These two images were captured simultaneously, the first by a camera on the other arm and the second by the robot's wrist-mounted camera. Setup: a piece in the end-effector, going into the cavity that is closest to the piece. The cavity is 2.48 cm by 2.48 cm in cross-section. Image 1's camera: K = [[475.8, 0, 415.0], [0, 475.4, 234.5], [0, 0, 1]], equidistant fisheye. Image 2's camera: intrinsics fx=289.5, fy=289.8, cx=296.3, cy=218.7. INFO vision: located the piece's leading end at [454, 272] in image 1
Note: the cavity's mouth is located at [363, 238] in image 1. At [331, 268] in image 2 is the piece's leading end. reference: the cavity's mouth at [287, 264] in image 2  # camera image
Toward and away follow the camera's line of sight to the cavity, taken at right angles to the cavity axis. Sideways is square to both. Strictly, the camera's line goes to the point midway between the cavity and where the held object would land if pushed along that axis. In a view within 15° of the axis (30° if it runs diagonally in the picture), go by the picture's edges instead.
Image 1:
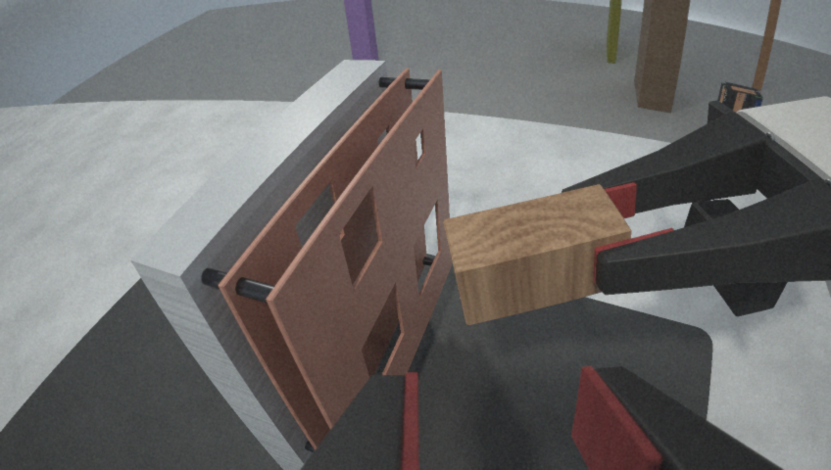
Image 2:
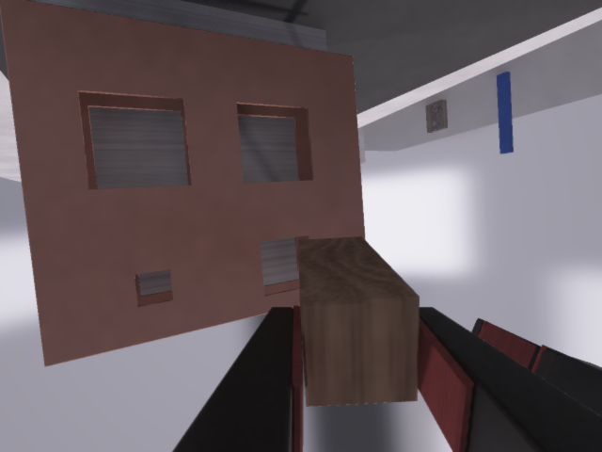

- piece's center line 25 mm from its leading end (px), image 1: [534, 254]
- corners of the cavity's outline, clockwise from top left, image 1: [372, 185], [382, 241], [353, 291], [339, 234]
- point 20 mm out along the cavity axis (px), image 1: [421, 248]
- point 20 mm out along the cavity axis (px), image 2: [306, 272]
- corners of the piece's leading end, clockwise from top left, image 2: [300, 241], [360, 237], [361, 294], [303, 297]
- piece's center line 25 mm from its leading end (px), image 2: [341, 297]
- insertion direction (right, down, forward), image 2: [-0.42, -0.01, 0.91]
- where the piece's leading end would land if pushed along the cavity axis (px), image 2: [295, 257]
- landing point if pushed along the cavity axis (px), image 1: [358, 254]
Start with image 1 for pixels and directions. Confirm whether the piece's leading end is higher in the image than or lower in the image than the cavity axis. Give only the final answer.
lower
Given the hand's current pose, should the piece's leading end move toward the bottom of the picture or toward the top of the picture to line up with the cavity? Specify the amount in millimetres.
5.3 mm up
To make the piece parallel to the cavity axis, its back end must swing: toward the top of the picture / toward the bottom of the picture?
down
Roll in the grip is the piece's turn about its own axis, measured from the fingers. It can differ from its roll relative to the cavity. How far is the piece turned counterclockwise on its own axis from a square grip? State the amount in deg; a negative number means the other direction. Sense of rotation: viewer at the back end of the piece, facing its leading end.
+3.3
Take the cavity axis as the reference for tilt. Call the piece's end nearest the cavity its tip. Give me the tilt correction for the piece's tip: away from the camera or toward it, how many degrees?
Away from the camera, 12.8°
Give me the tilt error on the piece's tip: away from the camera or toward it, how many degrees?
Toward the camera, 12.8°
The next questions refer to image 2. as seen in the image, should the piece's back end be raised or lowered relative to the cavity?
it should be raised.
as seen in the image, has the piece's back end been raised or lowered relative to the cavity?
it's been lowered.
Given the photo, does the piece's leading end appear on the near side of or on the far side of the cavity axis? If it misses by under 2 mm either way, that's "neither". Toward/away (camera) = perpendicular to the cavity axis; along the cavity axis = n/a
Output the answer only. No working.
far side
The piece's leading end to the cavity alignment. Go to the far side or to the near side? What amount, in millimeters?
2.7 mm to the near side
